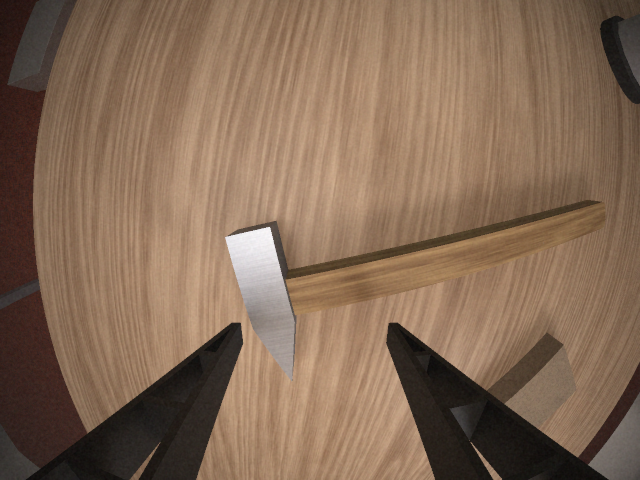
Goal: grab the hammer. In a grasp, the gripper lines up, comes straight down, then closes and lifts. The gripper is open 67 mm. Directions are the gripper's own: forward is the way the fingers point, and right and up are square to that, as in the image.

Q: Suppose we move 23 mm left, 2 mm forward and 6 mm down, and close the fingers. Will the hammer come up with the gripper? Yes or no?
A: No
